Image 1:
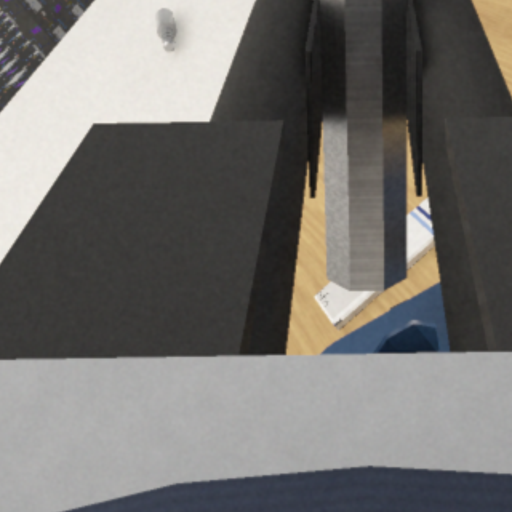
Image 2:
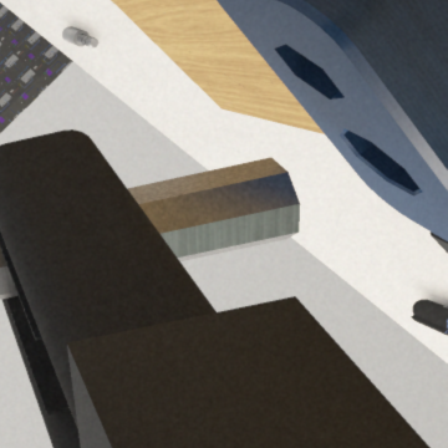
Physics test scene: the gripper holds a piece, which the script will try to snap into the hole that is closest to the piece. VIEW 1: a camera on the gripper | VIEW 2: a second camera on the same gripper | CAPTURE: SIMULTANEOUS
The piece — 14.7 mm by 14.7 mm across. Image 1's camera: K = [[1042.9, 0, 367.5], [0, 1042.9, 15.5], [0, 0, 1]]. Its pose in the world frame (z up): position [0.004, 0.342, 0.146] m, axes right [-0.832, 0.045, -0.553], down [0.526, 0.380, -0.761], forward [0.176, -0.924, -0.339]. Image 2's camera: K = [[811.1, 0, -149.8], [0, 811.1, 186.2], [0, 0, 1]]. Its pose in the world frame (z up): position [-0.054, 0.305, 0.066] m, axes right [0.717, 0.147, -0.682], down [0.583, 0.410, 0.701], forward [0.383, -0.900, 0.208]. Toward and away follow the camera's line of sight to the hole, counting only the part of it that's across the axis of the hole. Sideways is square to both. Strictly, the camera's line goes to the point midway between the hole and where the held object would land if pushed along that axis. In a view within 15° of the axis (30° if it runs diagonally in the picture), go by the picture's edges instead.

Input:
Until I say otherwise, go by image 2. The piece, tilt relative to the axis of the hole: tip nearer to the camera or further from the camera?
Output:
further

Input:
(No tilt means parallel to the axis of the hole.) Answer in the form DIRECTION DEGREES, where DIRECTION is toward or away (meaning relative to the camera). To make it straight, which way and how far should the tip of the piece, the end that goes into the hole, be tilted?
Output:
toward 20

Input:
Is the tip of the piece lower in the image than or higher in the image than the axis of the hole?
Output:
higher

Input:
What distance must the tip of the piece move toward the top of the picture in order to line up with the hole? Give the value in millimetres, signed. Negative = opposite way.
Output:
-6.6

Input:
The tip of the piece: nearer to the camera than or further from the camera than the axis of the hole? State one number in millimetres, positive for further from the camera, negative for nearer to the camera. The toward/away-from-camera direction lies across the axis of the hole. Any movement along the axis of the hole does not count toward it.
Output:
2.8
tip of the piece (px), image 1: [366, 270]
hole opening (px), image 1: [402, 355]
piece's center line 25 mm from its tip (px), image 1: [365, 145]
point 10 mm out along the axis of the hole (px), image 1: [372, 320]
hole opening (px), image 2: [379, 162]
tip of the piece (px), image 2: [278, 198]
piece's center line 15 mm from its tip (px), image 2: [198, 215]
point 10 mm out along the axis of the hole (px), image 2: [333, 201]
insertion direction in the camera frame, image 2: [0.68, -0.70, -0.21]
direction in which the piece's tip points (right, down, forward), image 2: [0.97, -0.22, -0.07]
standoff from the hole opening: 15.4 mm
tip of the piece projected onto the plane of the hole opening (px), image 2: [345, 139]
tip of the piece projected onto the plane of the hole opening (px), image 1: [411, 325]
